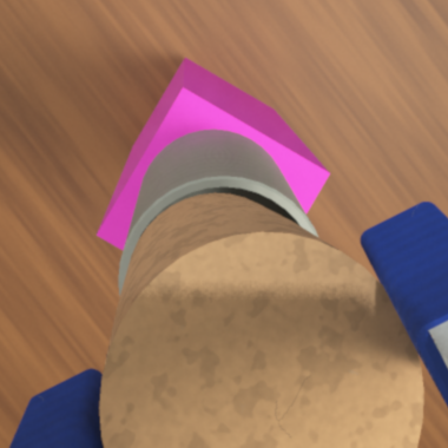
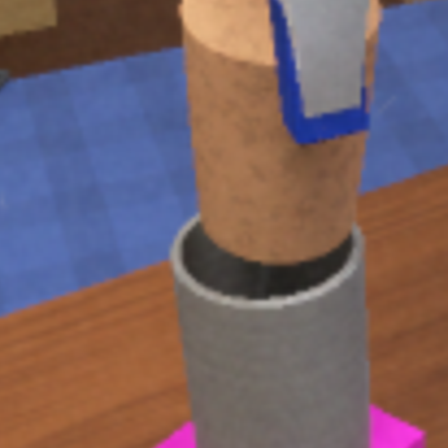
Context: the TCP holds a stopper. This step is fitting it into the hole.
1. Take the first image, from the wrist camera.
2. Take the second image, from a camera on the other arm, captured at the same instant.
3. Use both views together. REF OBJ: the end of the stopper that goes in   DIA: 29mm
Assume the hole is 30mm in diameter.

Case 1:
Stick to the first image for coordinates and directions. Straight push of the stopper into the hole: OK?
Not yet. Swing the stopper's back end 5° to the left and 5° further from the camera, pivoting on its leading end. Shift the stopper 1.2 mm to the right and 2.2 mm further from the camera. Then guide it straight in.
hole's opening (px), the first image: (223, 281)
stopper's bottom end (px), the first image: (215, 283)
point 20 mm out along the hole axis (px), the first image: (230, 338)
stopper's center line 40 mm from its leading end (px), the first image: (263, 395)
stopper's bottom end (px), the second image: (277, 211)
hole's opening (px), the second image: (266, 245)
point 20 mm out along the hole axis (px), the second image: (257, 147)
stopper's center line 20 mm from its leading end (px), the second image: (279, 116)
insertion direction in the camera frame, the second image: [0.10, 0.81, 0.58]
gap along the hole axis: 6.3 mm
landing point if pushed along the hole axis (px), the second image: (280, 241)
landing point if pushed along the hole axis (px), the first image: (214, 268)
